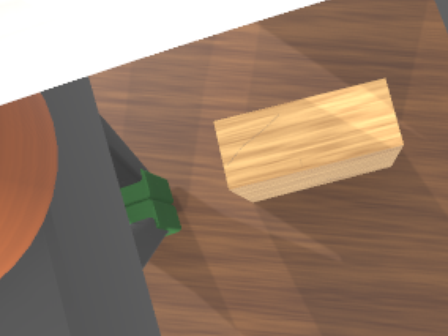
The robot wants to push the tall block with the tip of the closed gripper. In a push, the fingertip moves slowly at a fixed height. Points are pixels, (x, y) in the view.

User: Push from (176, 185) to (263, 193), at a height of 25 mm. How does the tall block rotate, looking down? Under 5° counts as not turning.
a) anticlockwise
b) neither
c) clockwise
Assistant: a
